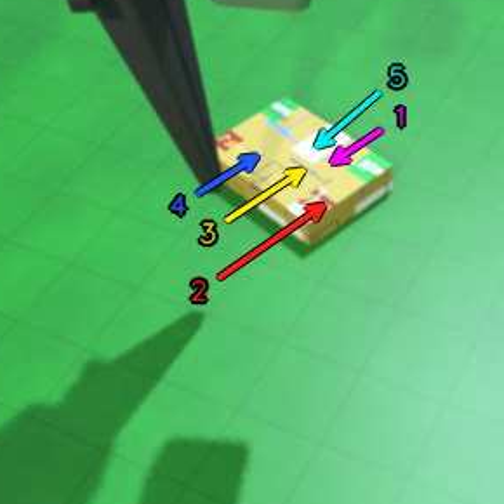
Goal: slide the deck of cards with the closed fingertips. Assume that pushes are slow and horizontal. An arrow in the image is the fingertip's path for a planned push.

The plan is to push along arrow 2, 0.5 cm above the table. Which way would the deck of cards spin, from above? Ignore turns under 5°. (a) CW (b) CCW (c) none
b

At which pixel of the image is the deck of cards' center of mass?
[297, 167]

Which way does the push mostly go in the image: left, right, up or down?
right

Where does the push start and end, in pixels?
From [219, 277] to [322, 206]
